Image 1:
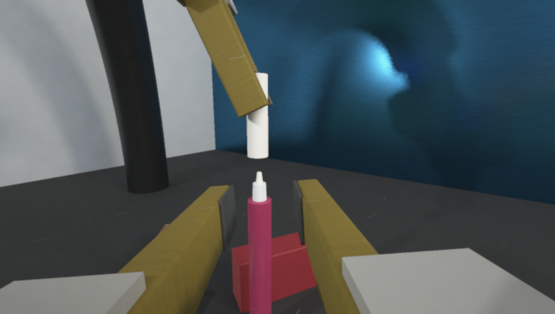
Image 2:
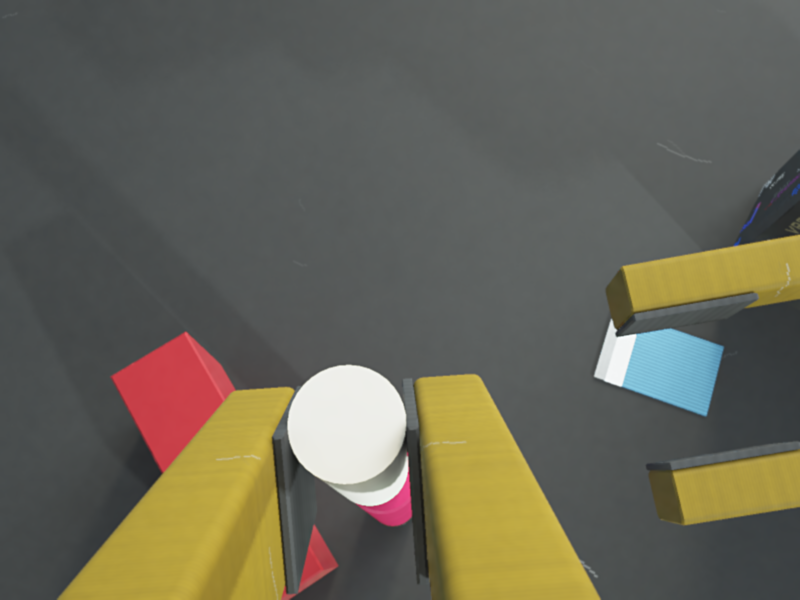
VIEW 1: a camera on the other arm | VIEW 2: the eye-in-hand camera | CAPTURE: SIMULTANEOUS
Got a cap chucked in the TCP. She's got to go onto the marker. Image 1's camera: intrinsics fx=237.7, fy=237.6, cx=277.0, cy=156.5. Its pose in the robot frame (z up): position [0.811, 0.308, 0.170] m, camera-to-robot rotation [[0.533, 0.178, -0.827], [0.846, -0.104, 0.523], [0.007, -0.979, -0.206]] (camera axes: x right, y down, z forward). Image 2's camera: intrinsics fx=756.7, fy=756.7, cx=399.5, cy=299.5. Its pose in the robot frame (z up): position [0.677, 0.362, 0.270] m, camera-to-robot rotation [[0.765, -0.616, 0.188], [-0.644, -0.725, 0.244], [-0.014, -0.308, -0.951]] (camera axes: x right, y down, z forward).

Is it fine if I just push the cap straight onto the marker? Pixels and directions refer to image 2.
No. Move the cap 1.0 mm to the right and 1.0 mm toward the top of the picture. Then guide it straight on.
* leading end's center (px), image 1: (257, 156)
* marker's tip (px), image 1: (259, 172)
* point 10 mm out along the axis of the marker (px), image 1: (259, 156)
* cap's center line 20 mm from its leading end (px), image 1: (257, 124)
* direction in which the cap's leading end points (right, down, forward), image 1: [0.00, 0.98, 0.21]
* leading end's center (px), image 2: (370, 466)
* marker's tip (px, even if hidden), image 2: (378, 466)
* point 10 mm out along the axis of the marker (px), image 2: (375, 460)
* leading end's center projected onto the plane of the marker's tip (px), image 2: (373, 472)
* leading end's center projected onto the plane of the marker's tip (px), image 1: (258, 171)
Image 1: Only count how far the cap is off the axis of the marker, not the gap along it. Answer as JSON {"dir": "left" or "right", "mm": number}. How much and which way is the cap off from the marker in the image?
{"dir": "left", "mm": 0.8}
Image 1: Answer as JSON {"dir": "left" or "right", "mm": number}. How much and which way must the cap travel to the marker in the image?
{"dir": "right", "mm": 0.8}
